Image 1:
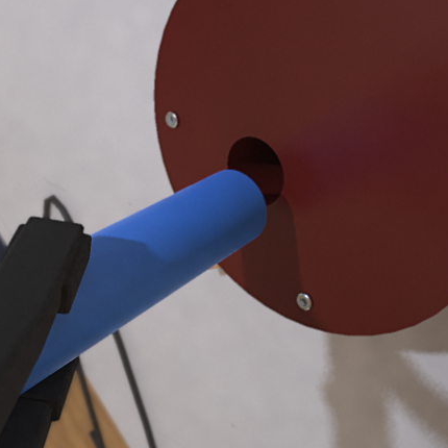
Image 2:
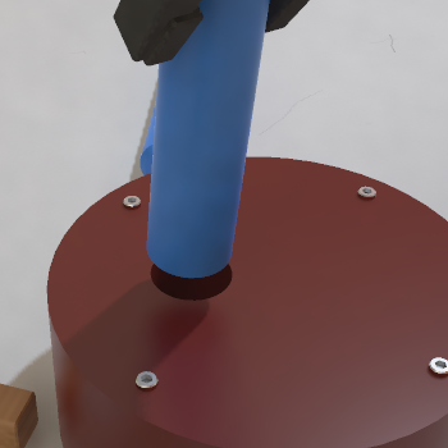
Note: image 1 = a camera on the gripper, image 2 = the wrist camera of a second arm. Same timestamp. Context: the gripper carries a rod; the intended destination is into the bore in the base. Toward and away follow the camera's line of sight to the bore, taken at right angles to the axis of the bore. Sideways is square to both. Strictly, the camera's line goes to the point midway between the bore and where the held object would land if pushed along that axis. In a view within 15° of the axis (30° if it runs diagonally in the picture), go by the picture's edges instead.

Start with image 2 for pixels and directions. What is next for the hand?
Tilt the rod's rear end 3° to the left and 3° further from the camera, pivoting on its leading end. Shift the rod 1 mm to the right and 5 mm further from the camera. Then guide it straight in.
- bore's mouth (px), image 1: (254, 171)
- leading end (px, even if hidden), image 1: (239, 203)
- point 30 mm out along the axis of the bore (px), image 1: (170, 208)
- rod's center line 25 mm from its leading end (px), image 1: (172, 241)
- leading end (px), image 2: (188, 255)
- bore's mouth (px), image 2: (191, 273)
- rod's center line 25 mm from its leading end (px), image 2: (198, 161)
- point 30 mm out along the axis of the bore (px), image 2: (194, 161)
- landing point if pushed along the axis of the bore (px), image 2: (187, 289)
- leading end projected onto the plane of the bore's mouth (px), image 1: (264, 191)

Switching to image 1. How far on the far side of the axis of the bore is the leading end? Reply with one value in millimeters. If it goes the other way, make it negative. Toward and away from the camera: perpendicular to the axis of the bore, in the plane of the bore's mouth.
0
